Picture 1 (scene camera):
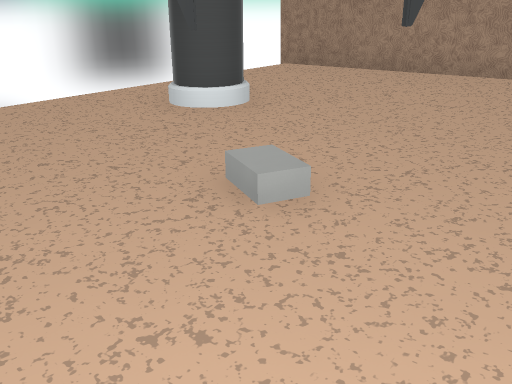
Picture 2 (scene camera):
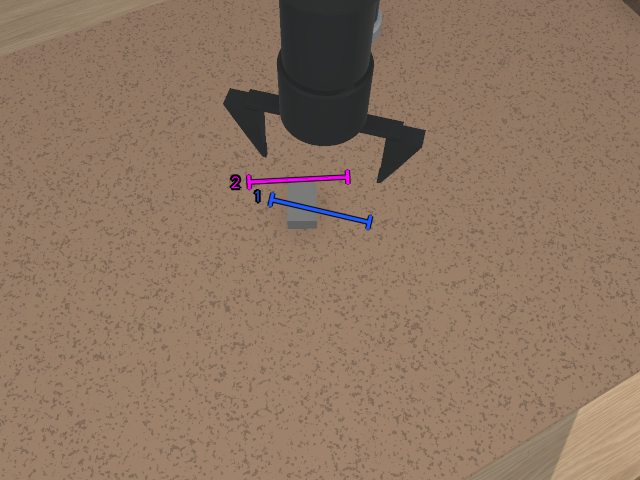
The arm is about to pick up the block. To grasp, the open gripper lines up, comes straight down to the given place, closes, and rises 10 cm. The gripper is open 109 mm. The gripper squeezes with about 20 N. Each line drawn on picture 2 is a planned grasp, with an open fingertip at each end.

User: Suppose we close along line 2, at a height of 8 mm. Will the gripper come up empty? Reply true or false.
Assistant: true

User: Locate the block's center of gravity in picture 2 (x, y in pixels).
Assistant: (302, 205)
